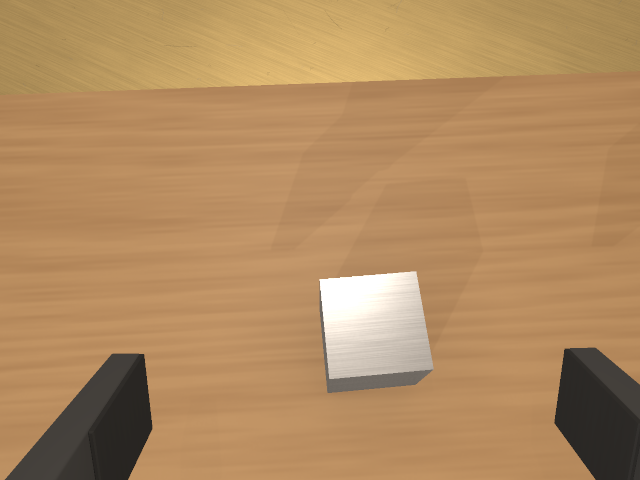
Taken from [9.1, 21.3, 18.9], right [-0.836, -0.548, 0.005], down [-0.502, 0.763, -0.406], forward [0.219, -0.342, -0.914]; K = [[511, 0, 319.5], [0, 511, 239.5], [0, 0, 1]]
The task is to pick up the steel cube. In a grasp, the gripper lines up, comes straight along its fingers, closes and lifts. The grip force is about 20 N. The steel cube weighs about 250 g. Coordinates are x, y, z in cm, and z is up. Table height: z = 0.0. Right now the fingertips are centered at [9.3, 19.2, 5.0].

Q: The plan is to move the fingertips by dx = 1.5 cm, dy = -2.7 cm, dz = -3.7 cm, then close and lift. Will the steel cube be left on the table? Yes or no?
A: No

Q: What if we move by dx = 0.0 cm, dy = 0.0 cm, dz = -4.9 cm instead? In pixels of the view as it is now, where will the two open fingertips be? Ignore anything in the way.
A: [190, 410] and [498, 406]

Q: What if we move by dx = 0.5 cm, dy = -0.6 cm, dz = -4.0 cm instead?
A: [185, 385] and [501, 381]
